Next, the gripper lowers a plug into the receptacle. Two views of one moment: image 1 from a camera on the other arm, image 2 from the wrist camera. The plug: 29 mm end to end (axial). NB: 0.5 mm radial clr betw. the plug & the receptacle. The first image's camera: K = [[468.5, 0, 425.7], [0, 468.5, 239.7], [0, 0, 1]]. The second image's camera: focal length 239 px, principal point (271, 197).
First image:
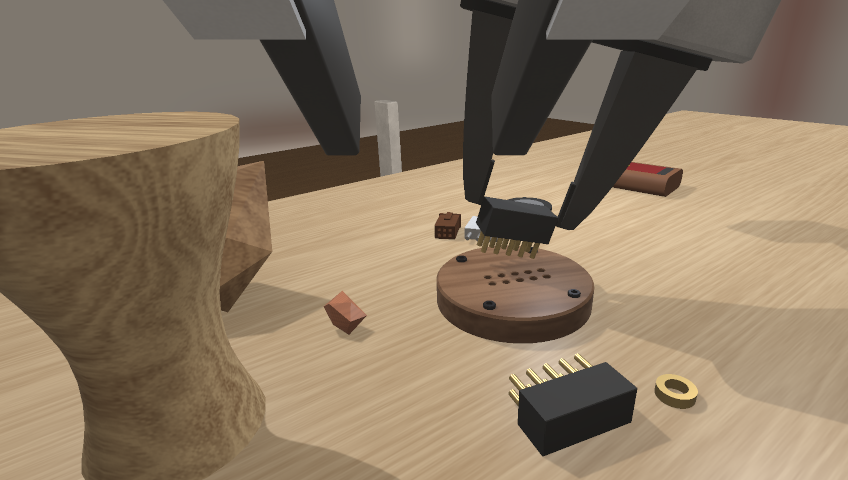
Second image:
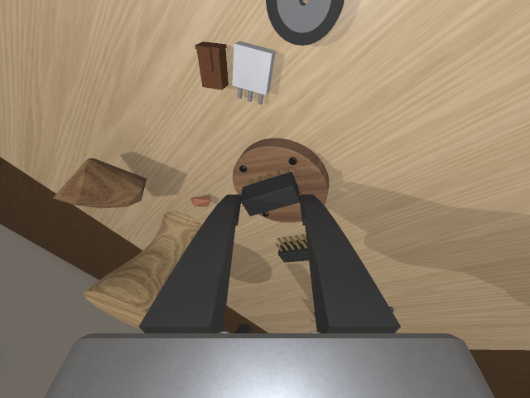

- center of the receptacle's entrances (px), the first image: (517, 276)
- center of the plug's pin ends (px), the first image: (505, 251)
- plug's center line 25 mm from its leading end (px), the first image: (518, 213)
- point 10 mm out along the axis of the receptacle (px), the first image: (517, 260)
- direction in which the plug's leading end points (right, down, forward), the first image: [-0.23, 0.88, 0.41]
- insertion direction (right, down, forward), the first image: [0.04, 0.92, 0.40]
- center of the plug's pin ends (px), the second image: (270, 177)
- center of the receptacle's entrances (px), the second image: (280, 190)
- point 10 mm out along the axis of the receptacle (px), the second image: (277, 198)
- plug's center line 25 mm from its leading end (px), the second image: (270, 198)
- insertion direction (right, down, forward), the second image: [0.27, -0.66, 0.70]
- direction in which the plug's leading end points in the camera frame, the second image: [0.00, -0.67, 0.74]
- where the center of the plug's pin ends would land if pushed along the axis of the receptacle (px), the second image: (272, 173)
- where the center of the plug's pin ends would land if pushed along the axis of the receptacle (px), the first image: (505, 261)
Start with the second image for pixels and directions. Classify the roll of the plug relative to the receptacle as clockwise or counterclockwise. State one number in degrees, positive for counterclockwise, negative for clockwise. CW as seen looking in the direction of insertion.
1
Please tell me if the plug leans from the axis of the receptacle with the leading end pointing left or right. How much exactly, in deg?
left, 15 degrees
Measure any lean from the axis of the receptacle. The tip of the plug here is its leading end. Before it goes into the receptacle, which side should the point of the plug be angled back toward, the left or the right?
It should be angled back toward the right.
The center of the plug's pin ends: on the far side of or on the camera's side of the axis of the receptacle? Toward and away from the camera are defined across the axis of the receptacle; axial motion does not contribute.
camera's side
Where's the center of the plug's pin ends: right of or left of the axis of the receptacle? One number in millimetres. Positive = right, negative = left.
-11.9
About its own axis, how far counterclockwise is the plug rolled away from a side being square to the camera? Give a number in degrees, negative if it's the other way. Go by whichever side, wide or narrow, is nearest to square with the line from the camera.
22
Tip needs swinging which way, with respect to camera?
Toward the camera.
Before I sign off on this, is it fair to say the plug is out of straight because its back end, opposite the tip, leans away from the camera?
No
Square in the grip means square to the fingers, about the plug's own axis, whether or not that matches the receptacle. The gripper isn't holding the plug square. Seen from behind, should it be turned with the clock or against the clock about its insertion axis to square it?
It should be turned with the clock.
